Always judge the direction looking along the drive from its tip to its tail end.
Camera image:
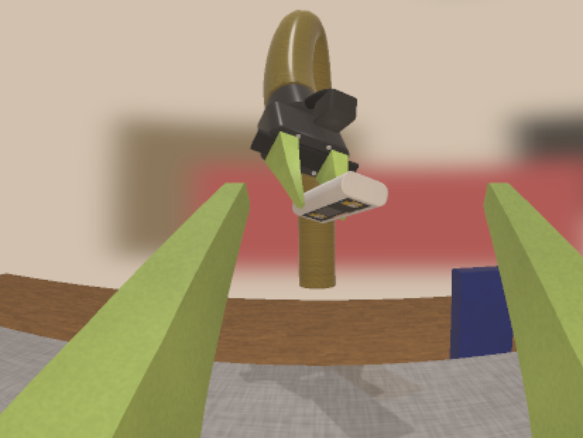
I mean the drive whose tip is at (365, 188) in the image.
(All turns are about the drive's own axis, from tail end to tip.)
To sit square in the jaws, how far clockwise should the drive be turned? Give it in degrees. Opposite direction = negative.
-4

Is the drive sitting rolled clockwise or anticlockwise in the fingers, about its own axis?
Clockwise

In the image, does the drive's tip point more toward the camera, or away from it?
Toward
